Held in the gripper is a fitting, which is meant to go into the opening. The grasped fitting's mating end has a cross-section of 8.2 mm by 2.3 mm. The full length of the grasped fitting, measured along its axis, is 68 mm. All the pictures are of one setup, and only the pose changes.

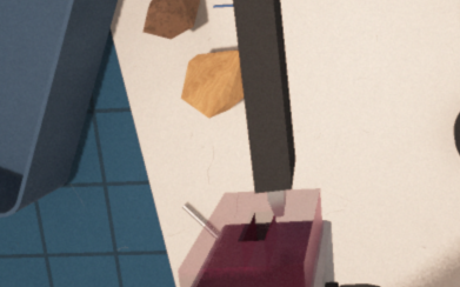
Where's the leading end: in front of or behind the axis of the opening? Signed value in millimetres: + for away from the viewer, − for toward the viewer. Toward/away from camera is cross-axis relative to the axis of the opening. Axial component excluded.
-4.9
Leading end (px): [280, 210]
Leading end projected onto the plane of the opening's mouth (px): [282, 235]

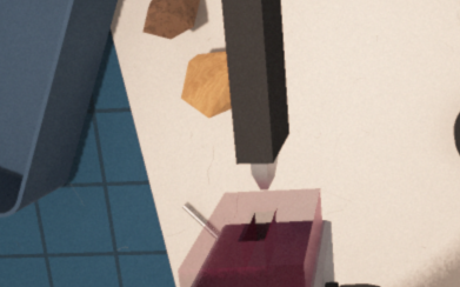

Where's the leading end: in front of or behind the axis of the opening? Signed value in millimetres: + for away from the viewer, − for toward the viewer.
-3.9
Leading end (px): [267, 183]
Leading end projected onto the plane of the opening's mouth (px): [272, 234]

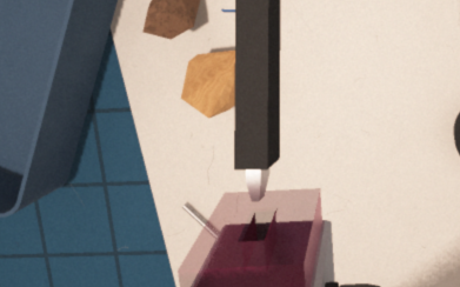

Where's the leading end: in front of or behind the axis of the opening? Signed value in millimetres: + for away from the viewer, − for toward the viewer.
3.2
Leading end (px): [258, 198]
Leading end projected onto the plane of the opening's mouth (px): [259, 213]

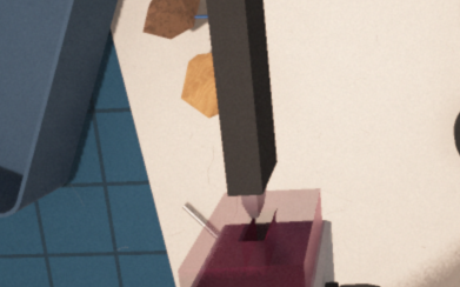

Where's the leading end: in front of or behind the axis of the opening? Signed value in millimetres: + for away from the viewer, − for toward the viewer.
-0.4
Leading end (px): [257, 211]
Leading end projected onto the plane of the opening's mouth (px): [258, 224]

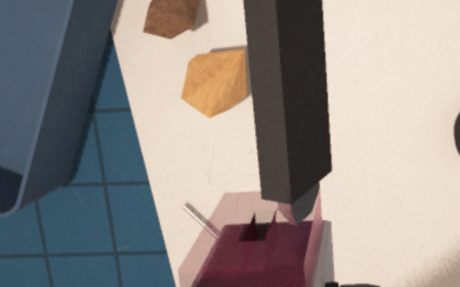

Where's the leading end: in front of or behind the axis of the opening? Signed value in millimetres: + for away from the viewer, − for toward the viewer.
-4.3
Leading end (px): [301, 218]
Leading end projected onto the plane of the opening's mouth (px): [302, 230]

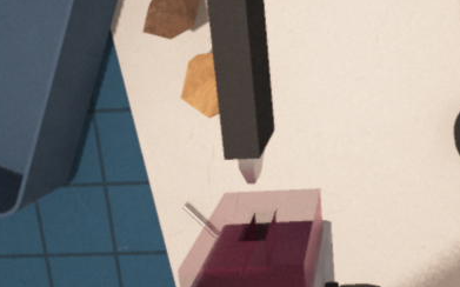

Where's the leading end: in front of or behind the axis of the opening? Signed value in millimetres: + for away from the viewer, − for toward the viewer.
0.0
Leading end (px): [254, 178]
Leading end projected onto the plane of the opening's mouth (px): [258, 223]

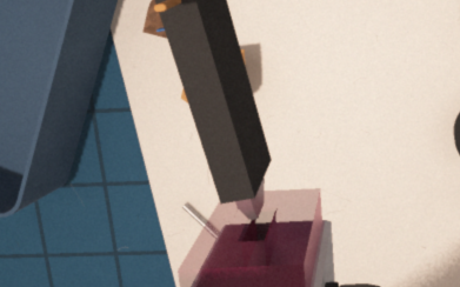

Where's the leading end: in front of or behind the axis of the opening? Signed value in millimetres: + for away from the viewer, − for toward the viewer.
-0.3
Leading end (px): [257, 211]
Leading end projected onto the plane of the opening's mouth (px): [258, 224]

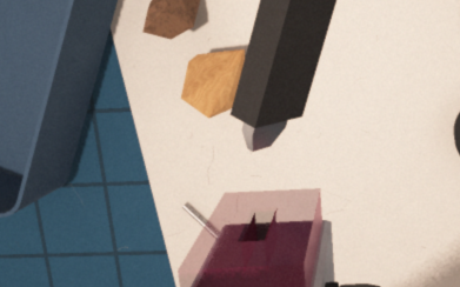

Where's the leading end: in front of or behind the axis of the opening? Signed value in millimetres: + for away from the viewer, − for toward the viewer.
3.9
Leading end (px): [259, 147]
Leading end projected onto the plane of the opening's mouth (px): [265, 211]
